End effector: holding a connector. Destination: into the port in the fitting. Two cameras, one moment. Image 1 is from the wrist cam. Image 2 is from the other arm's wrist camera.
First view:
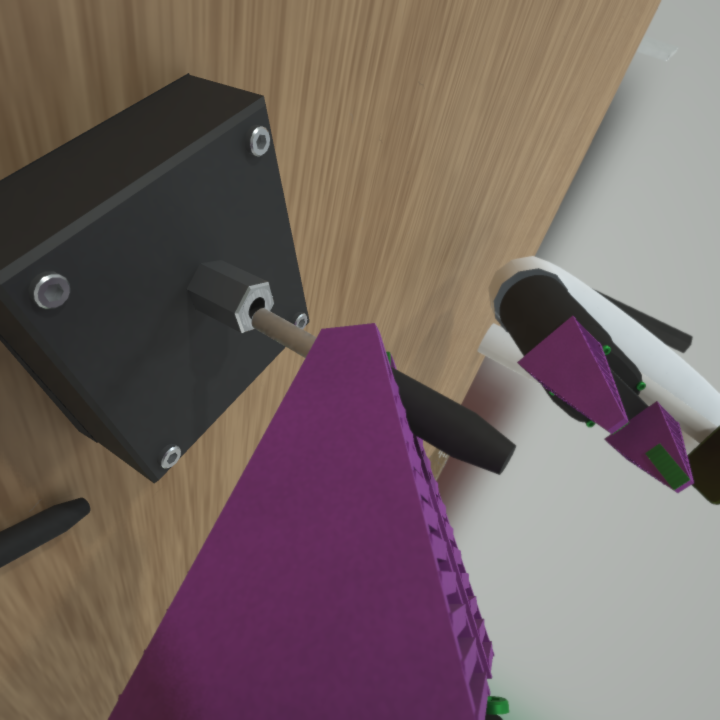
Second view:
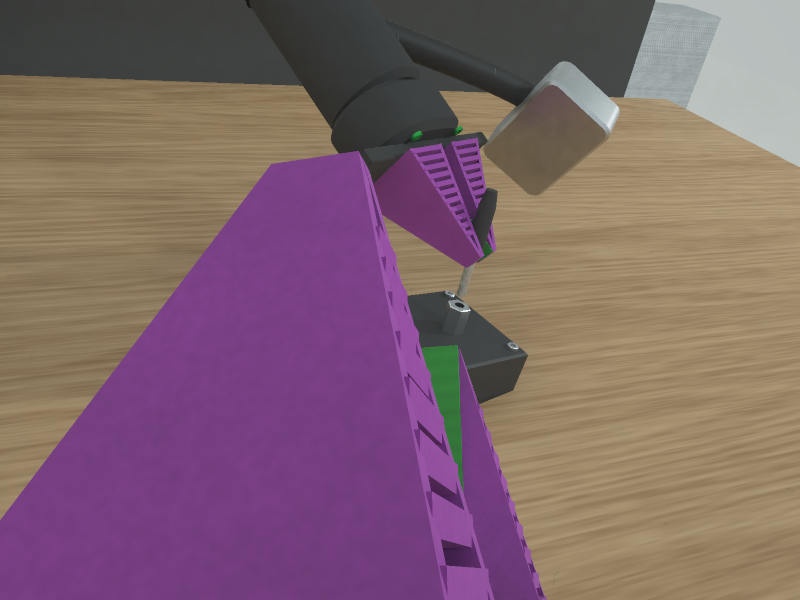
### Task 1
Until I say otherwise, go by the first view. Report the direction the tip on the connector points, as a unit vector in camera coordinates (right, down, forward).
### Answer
[-0.80, -0.44, 0.41]
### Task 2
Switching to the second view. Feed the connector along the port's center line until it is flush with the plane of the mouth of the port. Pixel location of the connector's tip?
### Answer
(458, 301)
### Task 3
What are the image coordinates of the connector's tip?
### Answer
(460, 296)
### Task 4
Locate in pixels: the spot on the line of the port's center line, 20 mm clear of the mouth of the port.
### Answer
(473, 264)
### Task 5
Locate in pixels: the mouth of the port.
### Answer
(459, 305)
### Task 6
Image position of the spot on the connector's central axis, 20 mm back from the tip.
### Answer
(472, 254)
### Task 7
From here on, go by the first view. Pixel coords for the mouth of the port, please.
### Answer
(256, 308)
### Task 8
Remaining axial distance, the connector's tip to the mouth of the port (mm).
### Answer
2.9 mm
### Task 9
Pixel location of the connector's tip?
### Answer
(257, 317)
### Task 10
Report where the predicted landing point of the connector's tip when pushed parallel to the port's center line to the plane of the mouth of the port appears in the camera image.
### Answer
(245, 311)
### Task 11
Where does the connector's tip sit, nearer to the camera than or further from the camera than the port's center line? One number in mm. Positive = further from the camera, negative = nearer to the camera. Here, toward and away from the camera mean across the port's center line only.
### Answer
-2.7
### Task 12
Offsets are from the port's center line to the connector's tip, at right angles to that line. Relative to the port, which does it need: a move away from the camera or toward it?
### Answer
away
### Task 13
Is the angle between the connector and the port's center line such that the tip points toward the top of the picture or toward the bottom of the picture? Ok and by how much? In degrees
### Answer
up, 3°
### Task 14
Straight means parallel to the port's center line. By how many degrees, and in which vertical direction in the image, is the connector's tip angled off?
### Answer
3° up
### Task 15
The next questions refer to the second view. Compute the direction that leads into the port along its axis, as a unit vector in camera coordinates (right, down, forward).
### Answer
[-0.25, 0.85, 0.47]
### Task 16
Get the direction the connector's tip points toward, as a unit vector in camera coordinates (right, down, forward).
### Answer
[-0.22, 0.87, 0.44]
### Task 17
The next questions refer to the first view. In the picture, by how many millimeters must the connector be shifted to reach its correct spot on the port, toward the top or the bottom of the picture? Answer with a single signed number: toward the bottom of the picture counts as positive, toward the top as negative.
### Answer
-1.4 mm
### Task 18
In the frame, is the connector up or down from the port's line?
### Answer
It's down from the line in the frame.
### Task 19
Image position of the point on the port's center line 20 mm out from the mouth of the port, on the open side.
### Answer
(345, 351)
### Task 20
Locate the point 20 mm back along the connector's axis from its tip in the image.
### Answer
(345, 367)
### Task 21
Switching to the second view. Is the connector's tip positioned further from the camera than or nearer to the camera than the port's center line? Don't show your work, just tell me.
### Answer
further
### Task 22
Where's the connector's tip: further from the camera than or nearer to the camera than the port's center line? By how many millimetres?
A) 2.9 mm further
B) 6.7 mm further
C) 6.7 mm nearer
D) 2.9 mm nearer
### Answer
A
